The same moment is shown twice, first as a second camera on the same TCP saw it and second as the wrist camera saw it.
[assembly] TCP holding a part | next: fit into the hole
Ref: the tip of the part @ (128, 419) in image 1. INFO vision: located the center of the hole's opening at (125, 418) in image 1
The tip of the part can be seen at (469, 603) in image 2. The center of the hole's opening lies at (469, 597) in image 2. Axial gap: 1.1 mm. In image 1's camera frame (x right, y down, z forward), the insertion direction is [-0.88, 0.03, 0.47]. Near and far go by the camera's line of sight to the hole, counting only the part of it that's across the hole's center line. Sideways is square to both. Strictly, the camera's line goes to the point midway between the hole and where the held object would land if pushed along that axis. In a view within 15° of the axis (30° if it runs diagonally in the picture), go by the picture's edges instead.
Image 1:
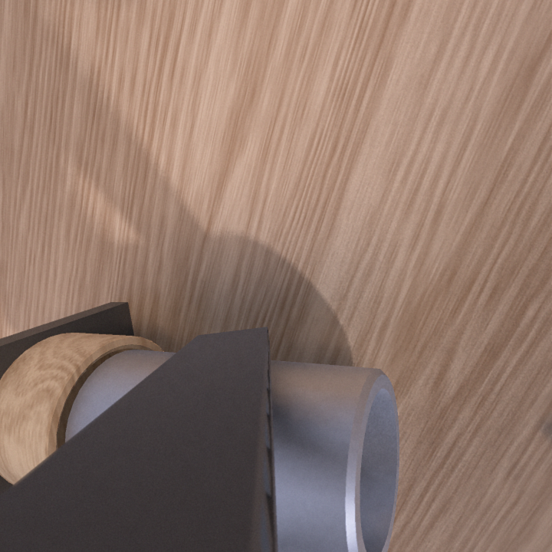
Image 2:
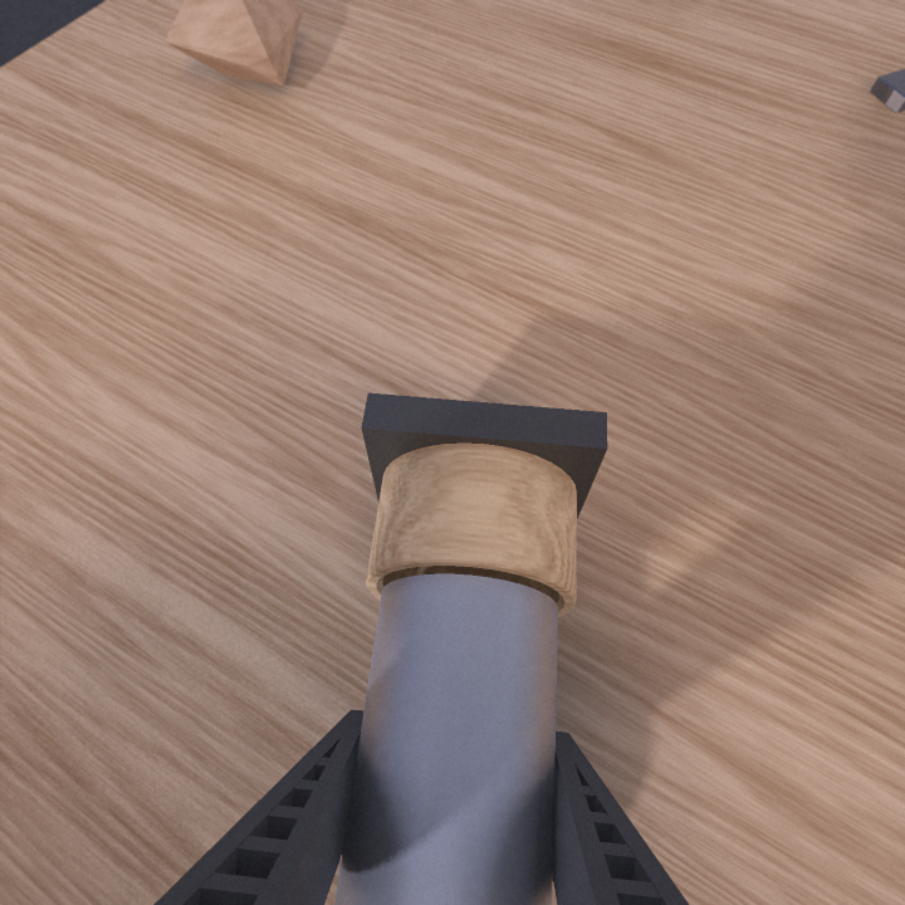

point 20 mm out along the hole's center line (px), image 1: (183, 430)
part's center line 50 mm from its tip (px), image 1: (300, 452)
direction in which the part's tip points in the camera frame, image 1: [-0.88, 0.03, 0.47]
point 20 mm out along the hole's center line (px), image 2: (460, 698)
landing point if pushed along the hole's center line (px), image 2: (469, 598)
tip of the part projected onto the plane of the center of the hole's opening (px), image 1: (125, 418)

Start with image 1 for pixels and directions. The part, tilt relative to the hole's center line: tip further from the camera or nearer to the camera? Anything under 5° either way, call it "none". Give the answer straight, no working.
none

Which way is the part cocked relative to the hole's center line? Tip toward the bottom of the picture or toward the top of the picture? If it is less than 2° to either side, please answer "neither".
neither
